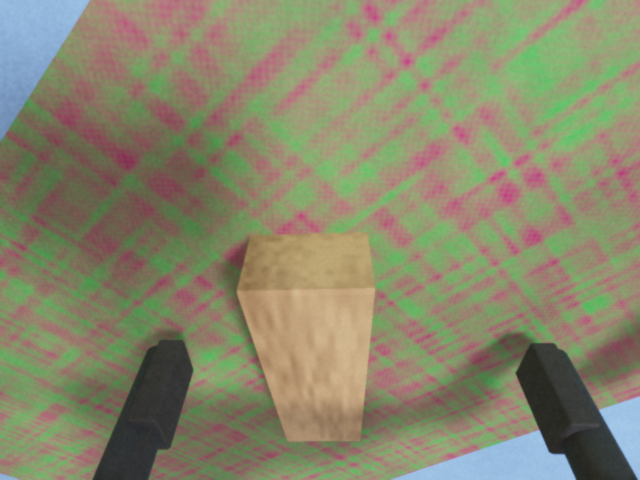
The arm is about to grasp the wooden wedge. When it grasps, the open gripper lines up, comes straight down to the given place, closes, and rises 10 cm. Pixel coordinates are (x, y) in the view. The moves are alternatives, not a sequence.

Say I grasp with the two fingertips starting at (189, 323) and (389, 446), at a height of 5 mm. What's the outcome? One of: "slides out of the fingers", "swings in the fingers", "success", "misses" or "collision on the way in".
slides out of the fingers

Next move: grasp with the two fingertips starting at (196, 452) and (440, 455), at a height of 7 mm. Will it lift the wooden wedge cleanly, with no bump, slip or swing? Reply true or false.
false

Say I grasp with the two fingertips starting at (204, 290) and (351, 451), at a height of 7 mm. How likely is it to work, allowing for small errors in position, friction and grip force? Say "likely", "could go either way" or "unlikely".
unlikely

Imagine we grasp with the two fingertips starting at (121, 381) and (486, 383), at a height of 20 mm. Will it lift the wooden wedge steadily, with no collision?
No

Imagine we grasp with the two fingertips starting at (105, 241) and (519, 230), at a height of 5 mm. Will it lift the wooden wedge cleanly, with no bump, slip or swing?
Yes.

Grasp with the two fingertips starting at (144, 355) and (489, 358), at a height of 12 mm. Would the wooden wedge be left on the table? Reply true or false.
false

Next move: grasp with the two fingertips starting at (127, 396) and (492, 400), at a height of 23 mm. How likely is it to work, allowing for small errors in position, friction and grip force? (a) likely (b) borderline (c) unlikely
c

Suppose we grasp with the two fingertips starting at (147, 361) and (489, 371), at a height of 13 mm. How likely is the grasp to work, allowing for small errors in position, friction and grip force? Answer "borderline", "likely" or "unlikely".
borderline
